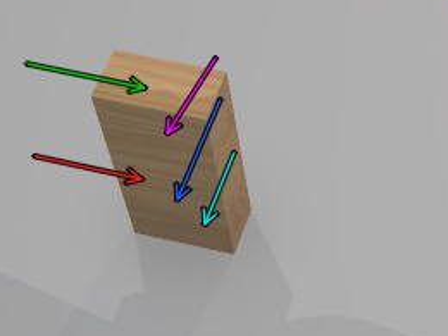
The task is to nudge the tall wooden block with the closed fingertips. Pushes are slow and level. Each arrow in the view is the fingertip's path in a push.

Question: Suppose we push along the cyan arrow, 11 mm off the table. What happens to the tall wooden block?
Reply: It slides, and turns clockwise by about 35° (seen from above).
